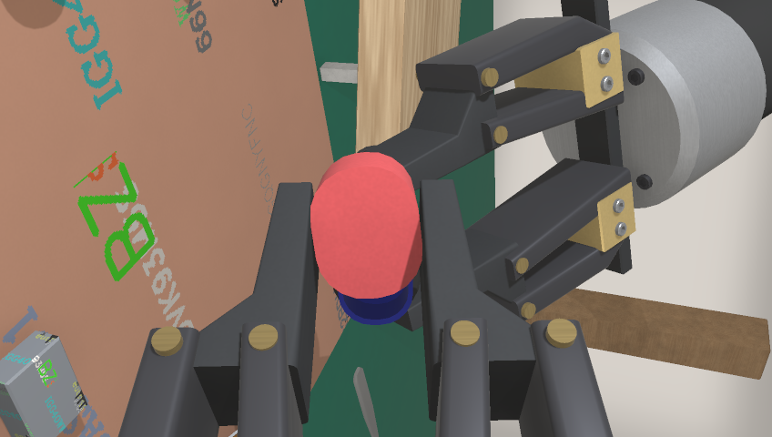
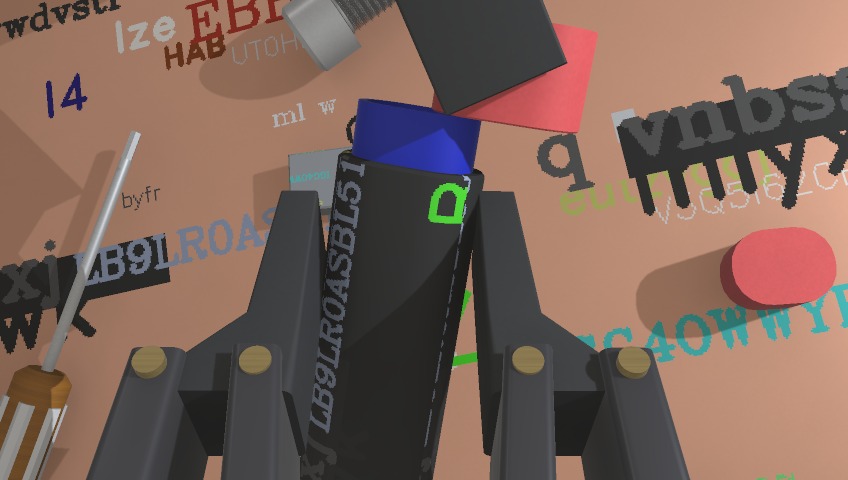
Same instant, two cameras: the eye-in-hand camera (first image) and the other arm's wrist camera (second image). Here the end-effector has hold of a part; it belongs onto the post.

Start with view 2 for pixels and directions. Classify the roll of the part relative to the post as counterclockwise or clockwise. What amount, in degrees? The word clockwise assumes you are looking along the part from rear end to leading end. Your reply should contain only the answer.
Counterclockwise, 6 deg
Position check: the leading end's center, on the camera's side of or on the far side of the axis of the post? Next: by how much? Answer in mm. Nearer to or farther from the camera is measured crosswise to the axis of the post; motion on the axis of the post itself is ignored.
Camera's side, 1.0 mm
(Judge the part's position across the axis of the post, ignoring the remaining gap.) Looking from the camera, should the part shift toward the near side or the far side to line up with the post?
Far side
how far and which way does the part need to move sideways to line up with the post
15.2 mm left
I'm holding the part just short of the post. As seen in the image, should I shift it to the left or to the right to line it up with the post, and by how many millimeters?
To the left, 15.2 mm
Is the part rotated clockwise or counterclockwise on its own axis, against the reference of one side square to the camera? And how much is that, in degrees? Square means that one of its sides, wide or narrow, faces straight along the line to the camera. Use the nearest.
Counterclockwise, 1 deg
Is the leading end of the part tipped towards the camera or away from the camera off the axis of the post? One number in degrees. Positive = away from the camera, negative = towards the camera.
0
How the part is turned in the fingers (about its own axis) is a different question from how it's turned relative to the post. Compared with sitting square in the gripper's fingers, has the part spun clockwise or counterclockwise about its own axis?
Counterclockwise
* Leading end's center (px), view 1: [368, 212]
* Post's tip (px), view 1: [375, 278]
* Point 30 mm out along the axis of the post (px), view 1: [373, 335]
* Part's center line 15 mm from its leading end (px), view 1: [366, 231]
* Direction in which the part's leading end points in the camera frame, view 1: [-0.01, -0.26, 0.97]
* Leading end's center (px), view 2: [504, 121]
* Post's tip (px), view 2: [420, 108]
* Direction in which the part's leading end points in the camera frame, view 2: [-0.15, 0.96, 0.23]
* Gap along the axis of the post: 0.2 mm
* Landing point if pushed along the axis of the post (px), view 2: [504, 121]
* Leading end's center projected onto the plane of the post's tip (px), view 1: [368, 212]
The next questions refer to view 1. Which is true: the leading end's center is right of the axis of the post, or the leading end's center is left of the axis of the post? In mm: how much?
Left, 2.2 mm
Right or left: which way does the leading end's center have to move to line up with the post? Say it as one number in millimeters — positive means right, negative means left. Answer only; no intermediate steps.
2.2
